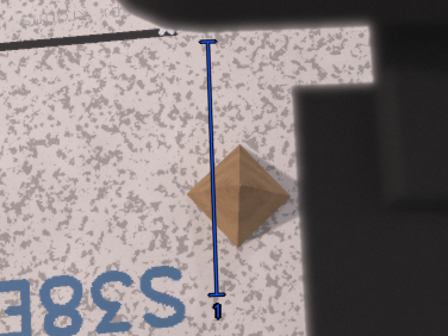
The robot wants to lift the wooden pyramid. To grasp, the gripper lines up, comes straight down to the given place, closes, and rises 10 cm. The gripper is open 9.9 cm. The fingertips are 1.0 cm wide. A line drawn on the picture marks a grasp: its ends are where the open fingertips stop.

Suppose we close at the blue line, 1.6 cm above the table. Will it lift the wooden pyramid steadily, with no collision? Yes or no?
No
